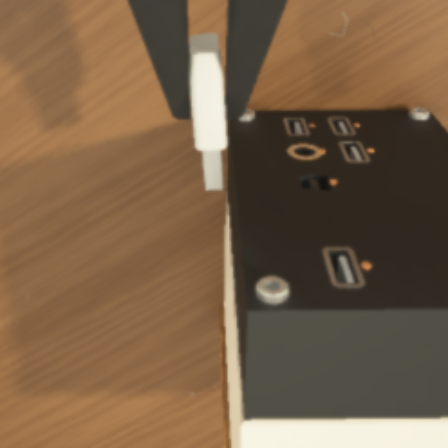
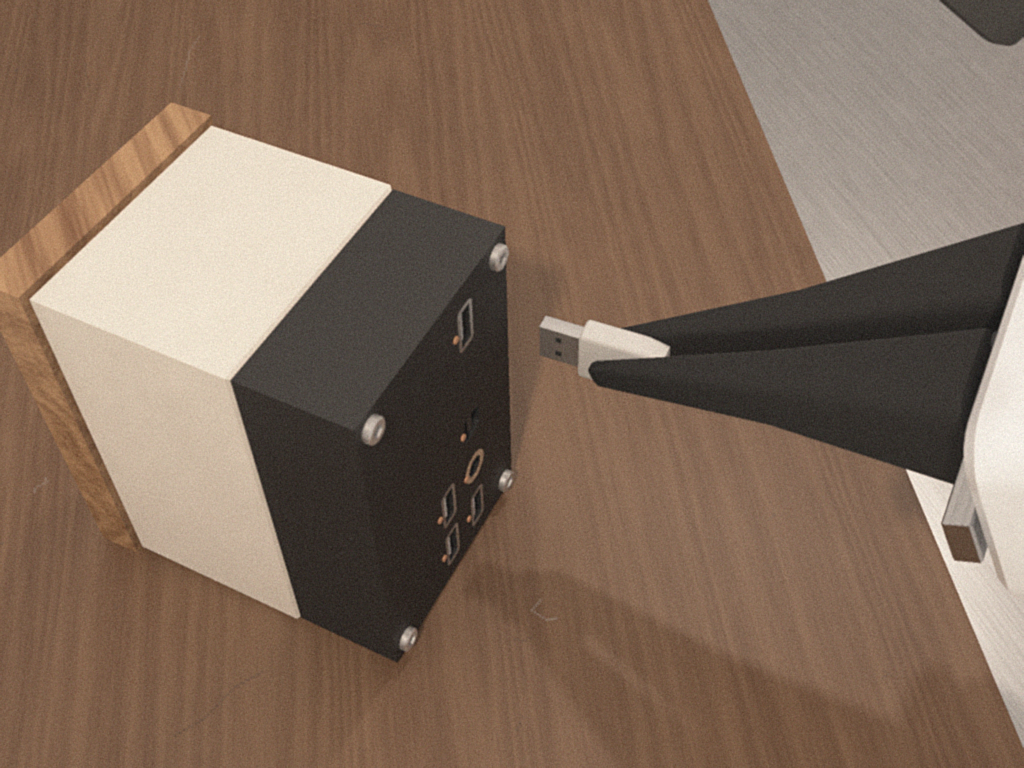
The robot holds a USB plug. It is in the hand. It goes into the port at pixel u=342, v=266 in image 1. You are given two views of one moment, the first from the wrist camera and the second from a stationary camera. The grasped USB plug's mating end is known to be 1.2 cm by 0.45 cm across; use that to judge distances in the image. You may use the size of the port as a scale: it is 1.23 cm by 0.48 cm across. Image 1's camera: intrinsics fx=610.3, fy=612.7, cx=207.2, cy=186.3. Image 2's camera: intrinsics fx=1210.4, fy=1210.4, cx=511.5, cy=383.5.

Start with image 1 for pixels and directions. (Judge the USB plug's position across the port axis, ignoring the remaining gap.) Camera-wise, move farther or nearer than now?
Nearer

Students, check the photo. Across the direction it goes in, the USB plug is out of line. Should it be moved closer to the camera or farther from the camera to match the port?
Closer

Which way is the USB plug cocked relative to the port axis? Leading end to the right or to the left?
Right
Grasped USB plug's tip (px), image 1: (214,178)
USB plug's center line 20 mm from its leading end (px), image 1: (208,105)
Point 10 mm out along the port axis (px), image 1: (347,228)
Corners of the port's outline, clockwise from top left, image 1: (327,250), (347,250), (359,283), (337,283)
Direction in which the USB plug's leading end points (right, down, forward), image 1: [0.07, 0.87, 0.49]
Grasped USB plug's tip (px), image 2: (542,335)
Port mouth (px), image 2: (465,325)
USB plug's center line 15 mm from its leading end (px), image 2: (593,350)
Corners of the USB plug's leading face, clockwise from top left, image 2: (545,314), (545,344), (539,355), (538,326)
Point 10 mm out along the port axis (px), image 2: (501,339)
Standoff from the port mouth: 7 mm
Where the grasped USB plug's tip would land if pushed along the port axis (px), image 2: (518,327)
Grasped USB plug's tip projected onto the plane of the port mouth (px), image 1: (214,203)

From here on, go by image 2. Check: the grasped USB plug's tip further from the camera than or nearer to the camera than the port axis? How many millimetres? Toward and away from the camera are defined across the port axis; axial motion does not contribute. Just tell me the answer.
39 mm further

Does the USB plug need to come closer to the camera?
Yes.
